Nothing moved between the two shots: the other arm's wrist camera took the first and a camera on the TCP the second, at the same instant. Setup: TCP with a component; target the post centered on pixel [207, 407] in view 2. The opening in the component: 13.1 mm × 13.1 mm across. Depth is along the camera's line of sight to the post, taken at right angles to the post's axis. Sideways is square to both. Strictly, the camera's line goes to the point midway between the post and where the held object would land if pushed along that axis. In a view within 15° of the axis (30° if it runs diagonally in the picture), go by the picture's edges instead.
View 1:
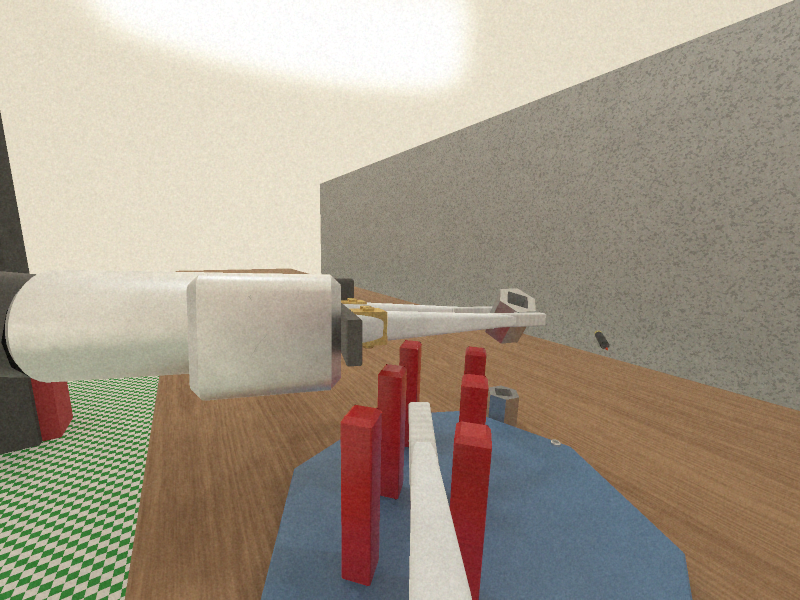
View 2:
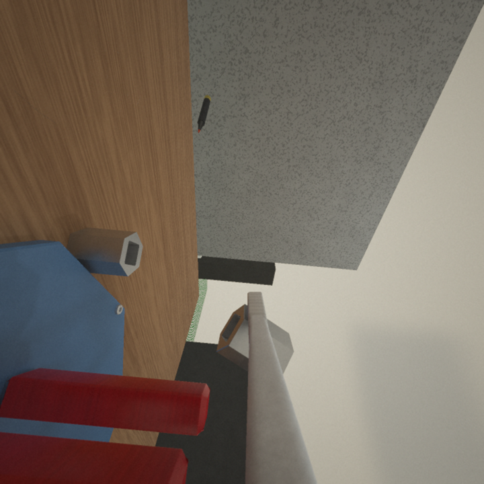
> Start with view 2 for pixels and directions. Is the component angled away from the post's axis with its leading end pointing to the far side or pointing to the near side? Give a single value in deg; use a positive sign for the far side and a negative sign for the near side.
-22
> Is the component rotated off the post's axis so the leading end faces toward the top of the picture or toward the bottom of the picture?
up
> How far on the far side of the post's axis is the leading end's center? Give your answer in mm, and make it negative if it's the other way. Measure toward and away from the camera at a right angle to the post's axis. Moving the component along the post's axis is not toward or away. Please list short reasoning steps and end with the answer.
View 2: leading end at [230, 326], post at [207, 407]
View 1: leading end at [501, 331], post at [476, 349]
Let g be the gap along the axis, d the offset away from view 2's camera, and s the offset downward in view 2
s ≈ -31.3 mm
In view 2 it looks 6.2 mm out along the axis: 1.0 g + 0.07 d + 0.01 s = 6.2
In view 1 it looks 16.3 mm across the axis (right is positive): 0.98 d - 0.22 s = 16.3
Solving: g = 5.8 mm, d = 9.6 mm
Final answer: +9.6
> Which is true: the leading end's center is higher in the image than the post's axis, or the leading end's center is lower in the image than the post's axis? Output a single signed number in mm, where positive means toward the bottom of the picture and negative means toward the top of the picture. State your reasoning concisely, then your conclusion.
Leading end at [230, 326], post at [207, 407]
Gap along the axis ≈ 5.9 mm
Pushed straight on, it lands at [219, 325]
Its miss has a component of 81.7 px toward the top of the picture
Scale that way ≈ 2.61 px/mm
Offset = 81.7 / 2.61 = 31.3 mm
Final answer: -31.3
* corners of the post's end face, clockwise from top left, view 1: [467, 345], [484, 347], [484, 352], [467, 351]
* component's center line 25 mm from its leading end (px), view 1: [515, 304]
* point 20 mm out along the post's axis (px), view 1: [478, 318]
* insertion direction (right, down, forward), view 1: [-0.03, 0.98, 0.18]
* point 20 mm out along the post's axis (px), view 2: [258, 412]
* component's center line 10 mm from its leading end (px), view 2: [247, 337]
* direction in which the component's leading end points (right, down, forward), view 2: [-0.81, -0.58, -0.12]
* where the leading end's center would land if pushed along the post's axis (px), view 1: [500, 339]
